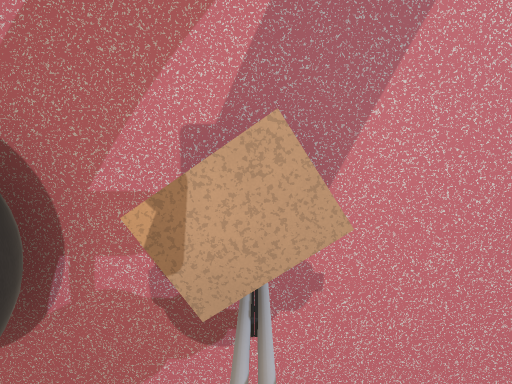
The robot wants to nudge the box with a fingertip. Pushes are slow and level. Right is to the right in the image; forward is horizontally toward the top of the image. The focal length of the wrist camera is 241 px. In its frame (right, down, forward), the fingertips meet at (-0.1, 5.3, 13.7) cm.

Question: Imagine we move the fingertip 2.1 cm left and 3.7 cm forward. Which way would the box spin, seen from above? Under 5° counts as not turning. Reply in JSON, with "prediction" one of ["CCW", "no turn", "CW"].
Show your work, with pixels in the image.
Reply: The push goes from (254, 285) to (216, 222).
In the image, it goes mostly up.
The center of mass is at (243, 201).
The push's line passes left of the center of mass.
Pushing up, left of the center of mass, turns it clockwise.
Answer: {"prediction": "CW"}

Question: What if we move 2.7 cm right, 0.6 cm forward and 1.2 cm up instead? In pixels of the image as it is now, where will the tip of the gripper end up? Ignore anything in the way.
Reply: (306, 288)

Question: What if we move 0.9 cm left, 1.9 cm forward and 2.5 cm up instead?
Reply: (234, 277)

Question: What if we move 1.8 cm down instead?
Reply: (254, 270)
